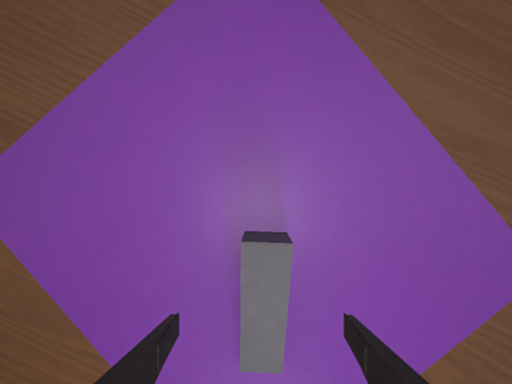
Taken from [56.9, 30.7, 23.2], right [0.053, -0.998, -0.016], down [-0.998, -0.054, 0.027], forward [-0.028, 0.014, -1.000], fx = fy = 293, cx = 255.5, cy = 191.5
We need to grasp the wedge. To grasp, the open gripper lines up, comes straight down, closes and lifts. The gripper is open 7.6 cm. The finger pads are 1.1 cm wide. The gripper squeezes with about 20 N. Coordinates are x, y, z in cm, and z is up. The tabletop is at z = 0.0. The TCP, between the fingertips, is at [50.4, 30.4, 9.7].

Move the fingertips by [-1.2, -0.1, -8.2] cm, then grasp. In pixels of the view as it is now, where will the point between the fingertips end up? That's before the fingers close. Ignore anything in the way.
[261, 287]

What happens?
It's held firmly, and lifts cleanly.
